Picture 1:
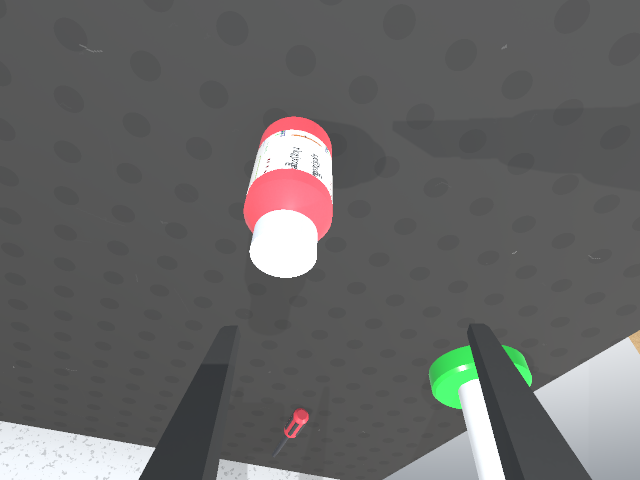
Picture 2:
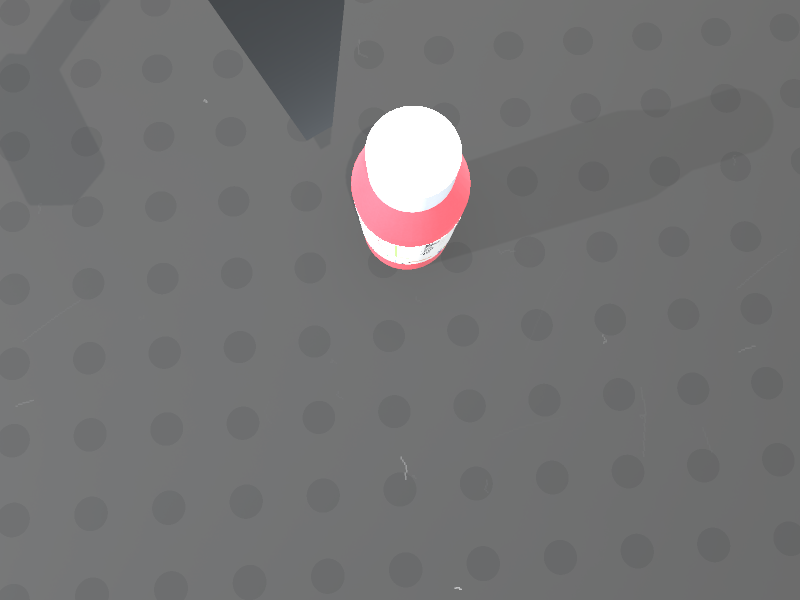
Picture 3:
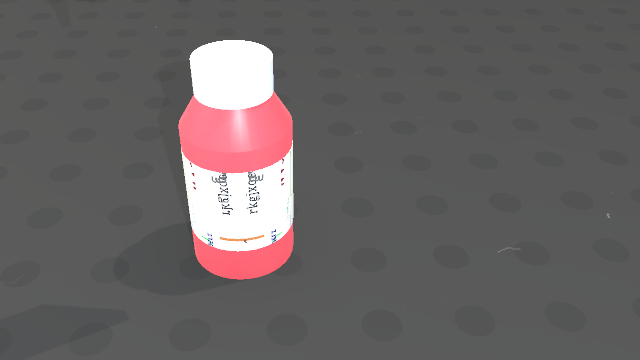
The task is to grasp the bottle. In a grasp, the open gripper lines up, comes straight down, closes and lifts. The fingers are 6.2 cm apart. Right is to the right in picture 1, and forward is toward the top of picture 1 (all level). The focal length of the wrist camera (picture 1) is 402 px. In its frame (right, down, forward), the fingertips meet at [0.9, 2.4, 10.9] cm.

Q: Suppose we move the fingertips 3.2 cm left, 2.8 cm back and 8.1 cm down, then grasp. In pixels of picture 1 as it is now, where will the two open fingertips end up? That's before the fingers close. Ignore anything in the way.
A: [208, 217] and [340, 215]

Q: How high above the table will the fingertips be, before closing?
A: 5.9 cm

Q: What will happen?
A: It's held firmly, and lifts cleanly.

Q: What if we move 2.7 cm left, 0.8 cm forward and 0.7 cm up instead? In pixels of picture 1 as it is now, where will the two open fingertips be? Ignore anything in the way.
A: [121, 334] and [371, 332]

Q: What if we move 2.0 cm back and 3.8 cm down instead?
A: [263, 276] and [428, 274]

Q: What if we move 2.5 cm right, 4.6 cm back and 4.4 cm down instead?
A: [328, 307] and [473, 306]

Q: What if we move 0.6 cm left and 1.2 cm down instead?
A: [226, 296] and [438, 293]

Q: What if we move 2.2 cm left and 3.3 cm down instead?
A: [190, 246] and [375, 243]

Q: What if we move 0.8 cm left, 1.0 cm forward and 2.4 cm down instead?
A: [223, 243] and [429, 239]

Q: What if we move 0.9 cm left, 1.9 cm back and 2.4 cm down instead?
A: [231, 304] and [410, 302]

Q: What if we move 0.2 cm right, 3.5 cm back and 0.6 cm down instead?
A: [262, 376] and [444, 375]
